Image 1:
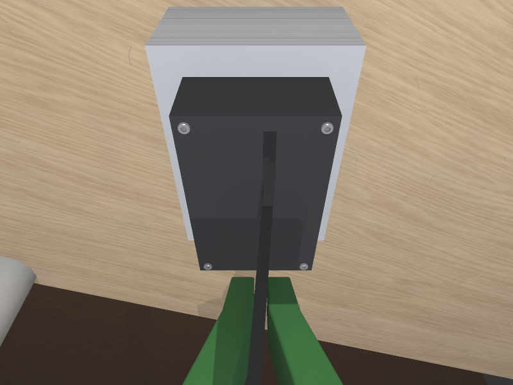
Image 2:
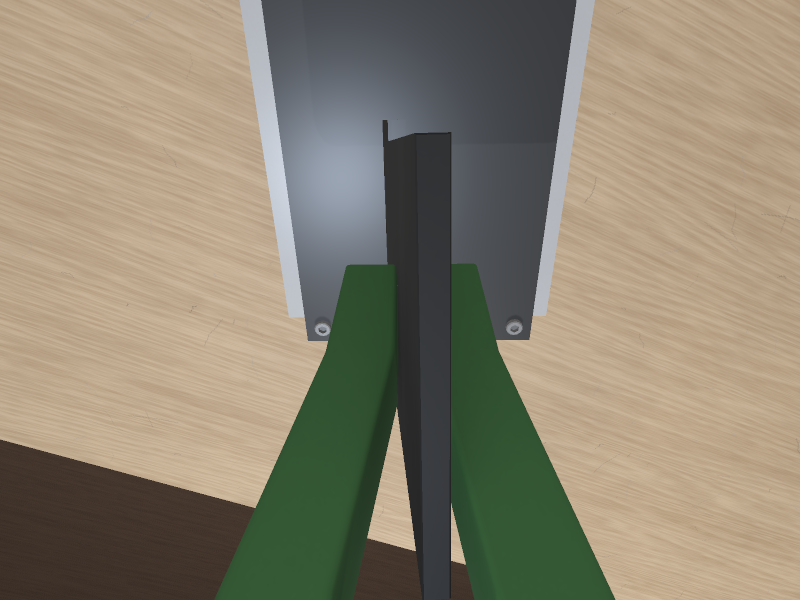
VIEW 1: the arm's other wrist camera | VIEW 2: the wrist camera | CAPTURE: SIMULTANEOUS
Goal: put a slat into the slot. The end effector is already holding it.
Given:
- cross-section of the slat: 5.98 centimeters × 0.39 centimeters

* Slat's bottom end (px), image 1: (269, 198)
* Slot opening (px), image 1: (268, 184)
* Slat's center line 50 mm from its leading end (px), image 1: (260, 312)
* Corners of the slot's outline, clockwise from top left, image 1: (263, 131), (276, 131), (272, 226), (261, 226)
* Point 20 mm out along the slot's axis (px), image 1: (269, 215)
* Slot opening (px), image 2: (396, 231)
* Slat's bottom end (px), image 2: (395, 259)
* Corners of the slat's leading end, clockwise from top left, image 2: (384, 142), (399, 142), (404, 363), (391, 363)
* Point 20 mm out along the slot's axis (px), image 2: (394, 265)
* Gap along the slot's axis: 12.1 mm
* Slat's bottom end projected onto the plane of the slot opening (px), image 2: (396, 239)
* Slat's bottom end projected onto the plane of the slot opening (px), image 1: (268, 181)
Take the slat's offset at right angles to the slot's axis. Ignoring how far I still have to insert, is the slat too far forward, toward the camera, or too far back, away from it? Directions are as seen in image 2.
It's too far back.
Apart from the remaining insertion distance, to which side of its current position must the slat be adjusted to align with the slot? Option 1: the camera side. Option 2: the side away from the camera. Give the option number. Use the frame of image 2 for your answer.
1
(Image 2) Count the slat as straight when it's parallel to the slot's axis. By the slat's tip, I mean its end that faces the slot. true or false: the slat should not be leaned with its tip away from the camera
true
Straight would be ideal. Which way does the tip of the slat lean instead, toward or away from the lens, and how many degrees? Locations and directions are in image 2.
Away from the lens, 17°
